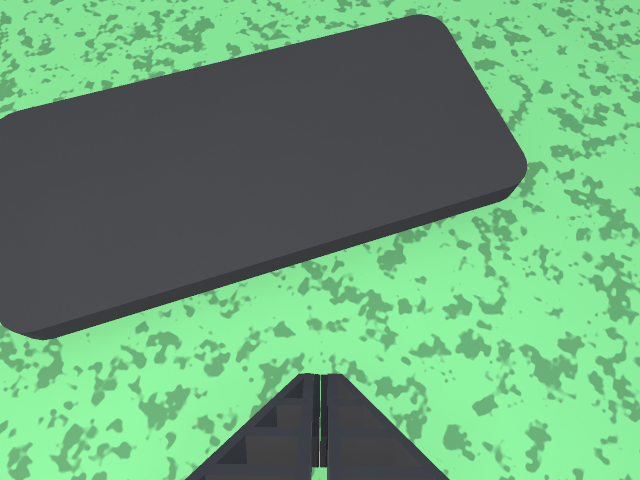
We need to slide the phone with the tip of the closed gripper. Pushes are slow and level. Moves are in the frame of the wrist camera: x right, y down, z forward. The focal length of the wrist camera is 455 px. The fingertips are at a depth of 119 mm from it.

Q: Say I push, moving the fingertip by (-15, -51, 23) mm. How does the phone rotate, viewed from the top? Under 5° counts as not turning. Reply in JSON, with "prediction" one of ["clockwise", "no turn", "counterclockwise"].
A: {"prediction": "no turn"}

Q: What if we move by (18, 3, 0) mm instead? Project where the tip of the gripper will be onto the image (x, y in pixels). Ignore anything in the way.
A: (391, 397)

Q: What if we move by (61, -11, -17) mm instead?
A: (591, 363)

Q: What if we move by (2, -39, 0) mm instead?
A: (327, 237)

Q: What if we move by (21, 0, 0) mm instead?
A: (399, 388)
